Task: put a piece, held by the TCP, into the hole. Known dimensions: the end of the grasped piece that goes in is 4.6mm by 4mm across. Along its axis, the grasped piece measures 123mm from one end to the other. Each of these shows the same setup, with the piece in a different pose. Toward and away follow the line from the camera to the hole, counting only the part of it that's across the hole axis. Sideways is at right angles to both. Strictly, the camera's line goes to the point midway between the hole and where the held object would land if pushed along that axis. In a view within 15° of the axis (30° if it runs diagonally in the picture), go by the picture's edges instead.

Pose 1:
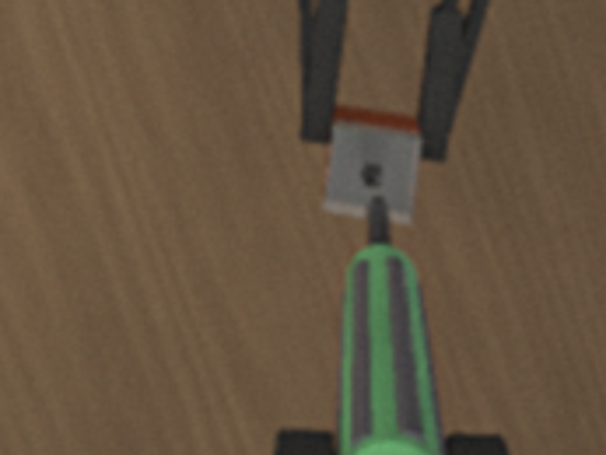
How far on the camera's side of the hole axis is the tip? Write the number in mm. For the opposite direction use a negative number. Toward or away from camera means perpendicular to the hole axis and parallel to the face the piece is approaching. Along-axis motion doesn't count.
-3.0

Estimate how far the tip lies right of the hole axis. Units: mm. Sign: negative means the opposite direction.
+0.5

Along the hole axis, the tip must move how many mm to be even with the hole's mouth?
Hard to tell from this far: about 0 to 18 mm. A closer look would help.

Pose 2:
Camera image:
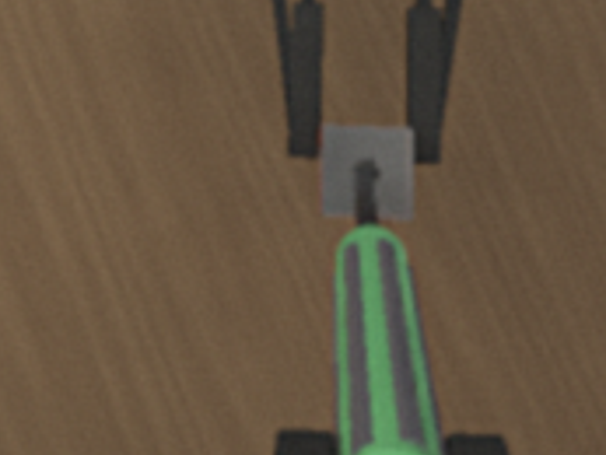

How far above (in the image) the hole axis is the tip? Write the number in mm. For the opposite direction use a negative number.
-1.0

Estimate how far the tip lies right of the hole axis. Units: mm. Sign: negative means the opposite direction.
-1.0

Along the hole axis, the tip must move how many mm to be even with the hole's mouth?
Hard to tell when looking along the axis: about 0 to 7 mm. A side view would help.

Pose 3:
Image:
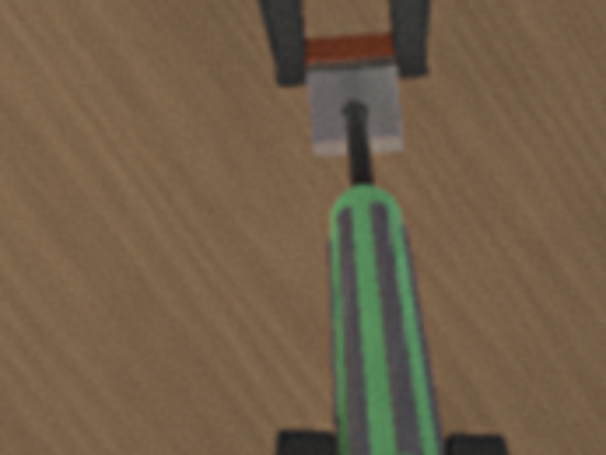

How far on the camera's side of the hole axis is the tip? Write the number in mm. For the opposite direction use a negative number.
+0.2

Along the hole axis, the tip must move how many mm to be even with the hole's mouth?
2.8 mm

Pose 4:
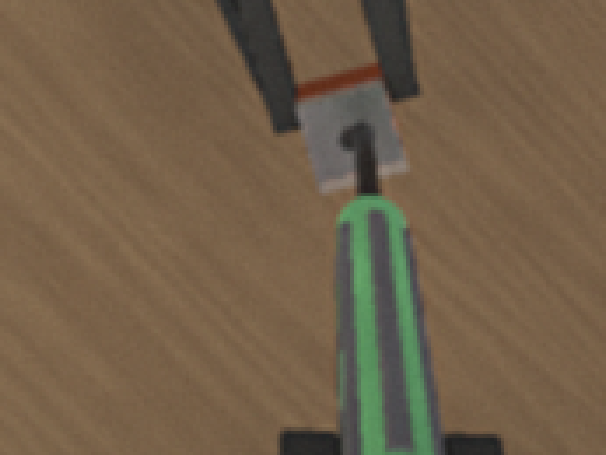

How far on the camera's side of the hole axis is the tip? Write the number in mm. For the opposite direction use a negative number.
+1.8

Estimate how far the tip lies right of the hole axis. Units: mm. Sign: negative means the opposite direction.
+2.5

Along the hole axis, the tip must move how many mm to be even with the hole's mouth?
Hard to tell from this far: about 0 to 6 mm. A closer look would help.

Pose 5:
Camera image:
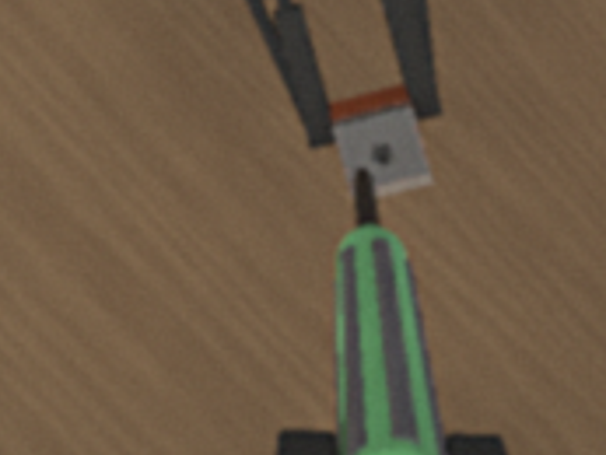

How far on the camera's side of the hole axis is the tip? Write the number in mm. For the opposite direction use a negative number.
+5.2

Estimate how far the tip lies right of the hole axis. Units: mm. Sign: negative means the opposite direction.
-5.3

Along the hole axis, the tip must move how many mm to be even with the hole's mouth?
Hard to tell from this far: about 5 to 36 mm. A closer look would help.

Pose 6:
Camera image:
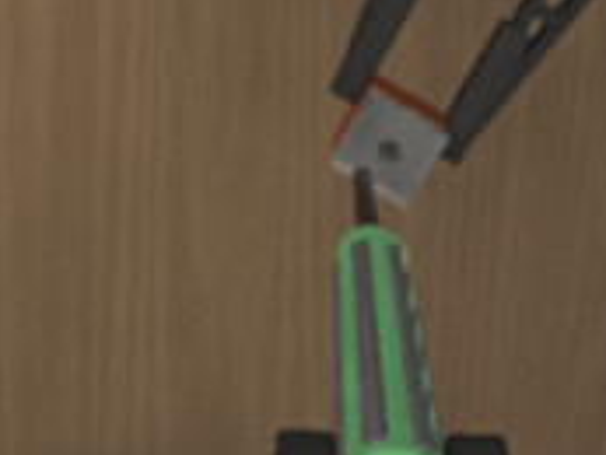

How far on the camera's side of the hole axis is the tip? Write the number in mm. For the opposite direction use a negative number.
-1.4

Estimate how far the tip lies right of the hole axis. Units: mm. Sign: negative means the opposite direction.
-5.9

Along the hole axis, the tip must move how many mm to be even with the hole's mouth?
Hard to tell from this far: about 0 to 19 mm. A closer look would help.

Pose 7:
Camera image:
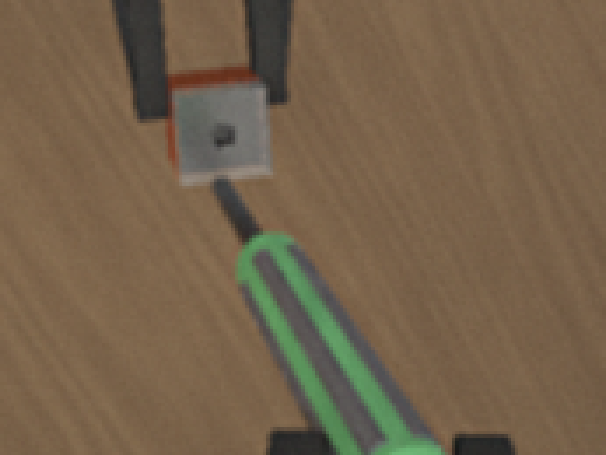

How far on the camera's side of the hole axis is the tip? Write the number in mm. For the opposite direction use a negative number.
-8.3

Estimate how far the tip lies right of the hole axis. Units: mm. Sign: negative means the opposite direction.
-5.9

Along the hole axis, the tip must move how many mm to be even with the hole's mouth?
0.2 mm
